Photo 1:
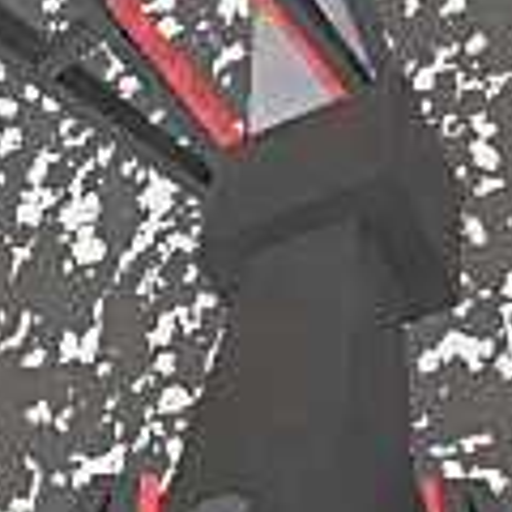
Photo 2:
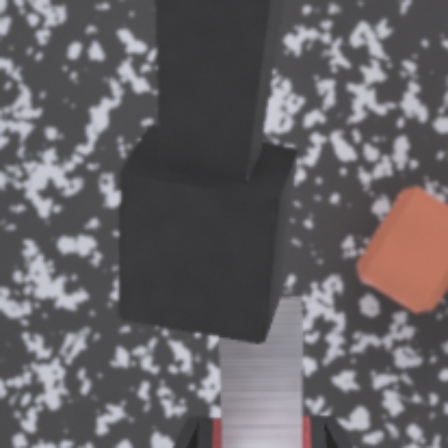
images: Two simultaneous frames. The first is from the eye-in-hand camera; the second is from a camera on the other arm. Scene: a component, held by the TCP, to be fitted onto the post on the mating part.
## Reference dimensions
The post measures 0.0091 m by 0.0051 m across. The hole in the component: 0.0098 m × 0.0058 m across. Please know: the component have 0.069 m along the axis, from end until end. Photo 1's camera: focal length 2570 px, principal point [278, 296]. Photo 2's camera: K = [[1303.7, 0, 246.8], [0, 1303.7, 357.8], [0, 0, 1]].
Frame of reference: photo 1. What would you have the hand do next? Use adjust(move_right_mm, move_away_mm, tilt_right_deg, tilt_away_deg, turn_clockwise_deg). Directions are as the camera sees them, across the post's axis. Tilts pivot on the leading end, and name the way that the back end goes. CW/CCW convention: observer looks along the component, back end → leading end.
adjust(-2.7, 6.7, 4, -3, -11)
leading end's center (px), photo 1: [342, 172]
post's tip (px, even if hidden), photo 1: [308, 236]
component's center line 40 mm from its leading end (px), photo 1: [302, 454]
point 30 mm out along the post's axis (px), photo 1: [309, 421]
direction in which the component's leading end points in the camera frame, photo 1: [0.08, -0.48, 0.87]
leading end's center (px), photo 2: [202, 304]
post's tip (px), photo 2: [260, 309]
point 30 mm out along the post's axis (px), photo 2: [257, 44]
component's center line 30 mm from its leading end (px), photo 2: [220, 28]
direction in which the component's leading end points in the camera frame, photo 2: [-0.08, 0.82, 0.57]
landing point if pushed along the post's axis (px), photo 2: [203, 330]
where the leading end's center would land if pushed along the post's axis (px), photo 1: [342, 156]
